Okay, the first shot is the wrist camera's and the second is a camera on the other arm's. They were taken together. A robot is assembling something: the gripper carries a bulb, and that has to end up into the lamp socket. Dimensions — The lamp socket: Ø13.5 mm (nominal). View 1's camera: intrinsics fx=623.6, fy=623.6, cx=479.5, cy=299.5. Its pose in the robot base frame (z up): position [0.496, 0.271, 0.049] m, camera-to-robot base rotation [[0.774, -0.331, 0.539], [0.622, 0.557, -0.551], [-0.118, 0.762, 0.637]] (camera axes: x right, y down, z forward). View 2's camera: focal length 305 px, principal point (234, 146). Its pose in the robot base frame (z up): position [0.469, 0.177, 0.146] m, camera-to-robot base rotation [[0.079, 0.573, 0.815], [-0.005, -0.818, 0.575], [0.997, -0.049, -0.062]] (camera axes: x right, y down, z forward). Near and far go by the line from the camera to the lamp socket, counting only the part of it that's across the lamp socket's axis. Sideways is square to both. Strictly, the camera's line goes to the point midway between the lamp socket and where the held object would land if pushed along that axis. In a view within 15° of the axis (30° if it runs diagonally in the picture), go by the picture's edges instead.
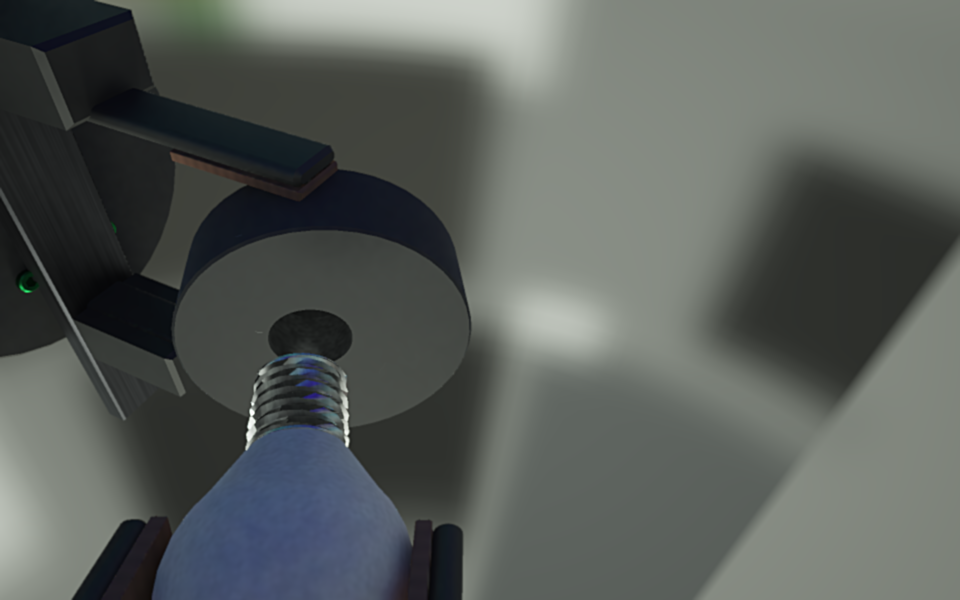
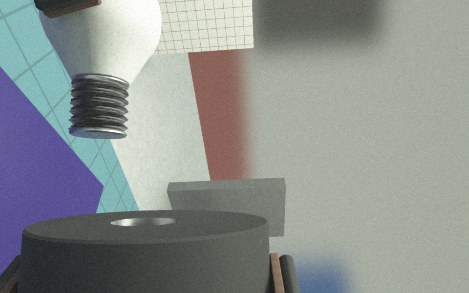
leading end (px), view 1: (301, 380)
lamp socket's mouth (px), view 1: (311, 339)
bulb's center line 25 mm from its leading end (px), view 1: (292, 566)
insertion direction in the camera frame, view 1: [-0.17, -0.68, 0.71]
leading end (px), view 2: (98, 135)
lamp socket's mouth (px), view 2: (145, 221)
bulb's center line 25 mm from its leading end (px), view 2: (103, 26)
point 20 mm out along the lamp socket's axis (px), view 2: (148, 126)
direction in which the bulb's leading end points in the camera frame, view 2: [0.00, 0.99, -0.11]
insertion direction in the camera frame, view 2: [0.00, 0.99, -0.12]
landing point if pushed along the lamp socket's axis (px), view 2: (94, 221)
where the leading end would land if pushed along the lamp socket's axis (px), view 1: (305, 289)
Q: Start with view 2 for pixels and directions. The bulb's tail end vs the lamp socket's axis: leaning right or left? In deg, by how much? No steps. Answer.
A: 0 degrees
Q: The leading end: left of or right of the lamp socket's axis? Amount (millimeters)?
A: left, 10 mm
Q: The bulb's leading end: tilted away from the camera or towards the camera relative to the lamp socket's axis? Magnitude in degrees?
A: 0 degrees
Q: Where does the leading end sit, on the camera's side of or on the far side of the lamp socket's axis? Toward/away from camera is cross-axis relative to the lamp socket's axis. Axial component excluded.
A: far side
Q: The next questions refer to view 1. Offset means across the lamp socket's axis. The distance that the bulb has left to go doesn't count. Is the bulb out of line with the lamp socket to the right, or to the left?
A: left
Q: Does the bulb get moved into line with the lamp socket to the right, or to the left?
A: right
